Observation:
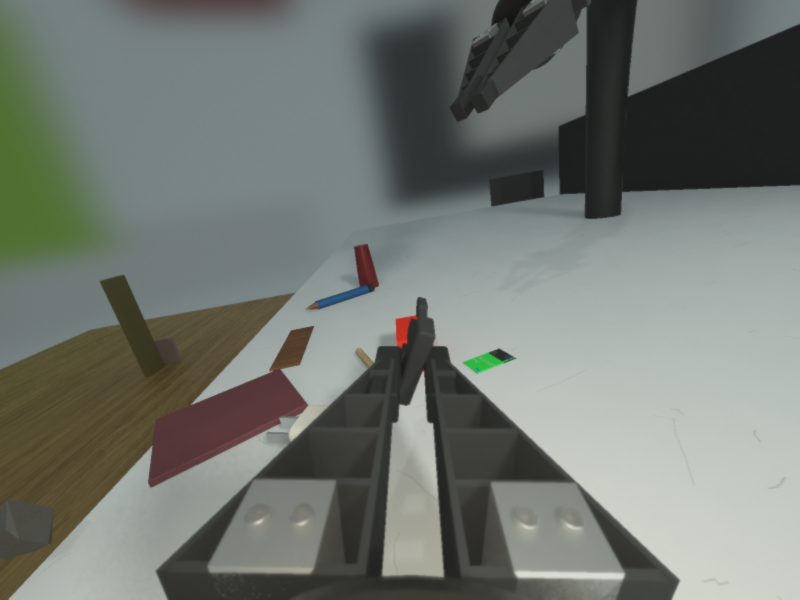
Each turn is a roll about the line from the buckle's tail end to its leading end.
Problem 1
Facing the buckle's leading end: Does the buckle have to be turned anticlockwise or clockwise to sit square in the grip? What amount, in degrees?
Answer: Clockwise, 16 degrees

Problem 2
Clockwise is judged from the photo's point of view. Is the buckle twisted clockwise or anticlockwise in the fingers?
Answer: Clockwise
